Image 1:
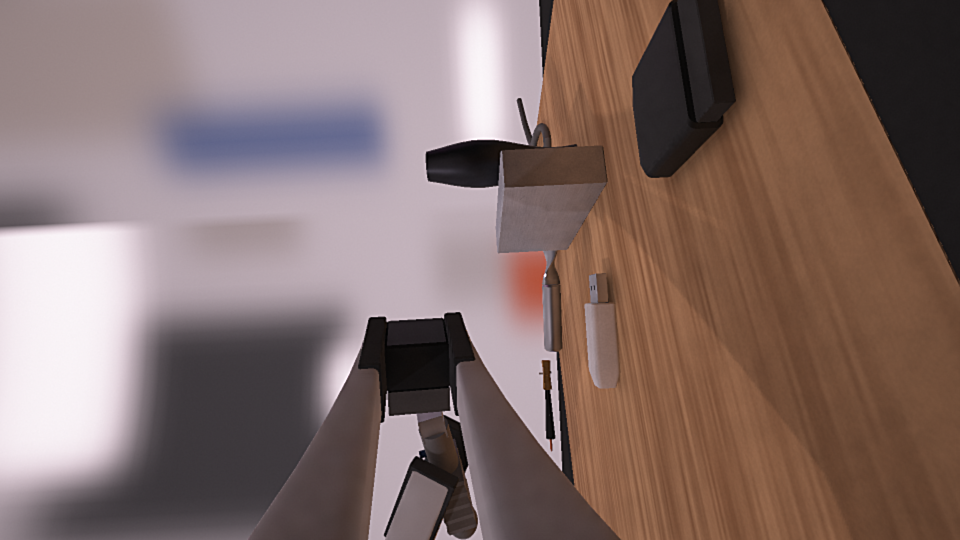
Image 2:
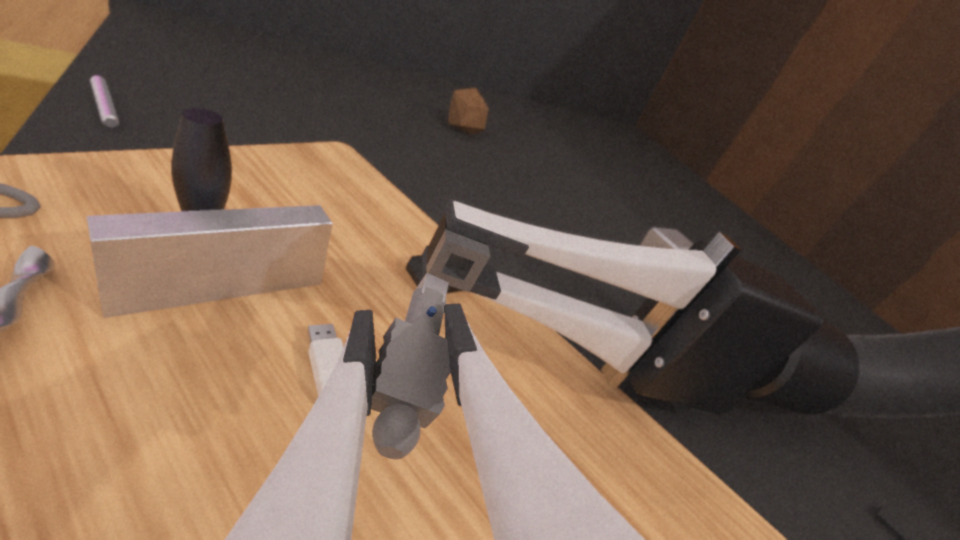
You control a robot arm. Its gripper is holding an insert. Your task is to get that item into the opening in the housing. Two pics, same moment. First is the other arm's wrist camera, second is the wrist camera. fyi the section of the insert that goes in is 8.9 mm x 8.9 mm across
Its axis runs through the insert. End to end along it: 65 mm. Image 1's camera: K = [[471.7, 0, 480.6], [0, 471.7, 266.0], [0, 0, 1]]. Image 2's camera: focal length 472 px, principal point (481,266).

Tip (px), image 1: (428,411)
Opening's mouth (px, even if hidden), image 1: (419,396)
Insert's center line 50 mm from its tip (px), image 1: (457,505)
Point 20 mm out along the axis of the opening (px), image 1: (421,446)
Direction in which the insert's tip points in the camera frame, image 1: [-0.19, -0.89, -0.41]
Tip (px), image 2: (432,284)
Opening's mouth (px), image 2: (457,267)
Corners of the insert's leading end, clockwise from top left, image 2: (427,272), (448,282), (438,295), (418,286)
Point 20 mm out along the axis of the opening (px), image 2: (459,298)
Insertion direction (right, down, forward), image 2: [-0.07, -0.56, 0.83]
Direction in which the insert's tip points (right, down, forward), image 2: [0.10, -0.68, 0.73]
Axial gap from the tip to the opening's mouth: 12.7 mm
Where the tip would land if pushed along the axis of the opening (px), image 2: (433,265)
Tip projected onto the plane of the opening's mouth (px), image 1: (427,380)
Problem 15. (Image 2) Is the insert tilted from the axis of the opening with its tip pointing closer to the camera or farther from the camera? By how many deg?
Closer, 9°
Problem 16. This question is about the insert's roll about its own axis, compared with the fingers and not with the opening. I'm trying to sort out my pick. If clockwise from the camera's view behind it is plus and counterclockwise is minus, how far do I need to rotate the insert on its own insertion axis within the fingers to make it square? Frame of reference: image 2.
-25°
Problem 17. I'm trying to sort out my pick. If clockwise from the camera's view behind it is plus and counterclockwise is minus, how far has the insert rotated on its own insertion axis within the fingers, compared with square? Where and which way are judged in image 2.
25°
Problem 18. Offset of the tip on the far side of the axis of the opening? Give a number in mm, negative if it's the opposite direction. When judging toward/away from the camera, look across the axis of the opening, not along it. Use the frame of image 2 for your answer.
-1.0
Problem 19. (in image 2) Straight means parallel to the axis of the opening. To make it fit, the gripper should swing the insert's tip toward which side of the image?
Left
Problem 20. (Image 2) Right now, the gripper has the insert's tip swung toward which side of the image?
Right
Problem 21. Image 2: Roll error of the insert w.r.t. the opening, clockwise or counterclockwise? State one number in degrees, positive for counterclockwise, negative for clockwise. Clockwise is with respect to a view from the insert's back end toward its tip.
-3
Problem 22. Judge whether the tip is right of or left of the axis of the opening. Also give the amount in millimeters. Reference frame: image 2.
Left, 9.7 mm
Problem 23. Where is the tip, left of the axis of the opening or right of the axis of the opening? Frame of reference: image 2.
Left
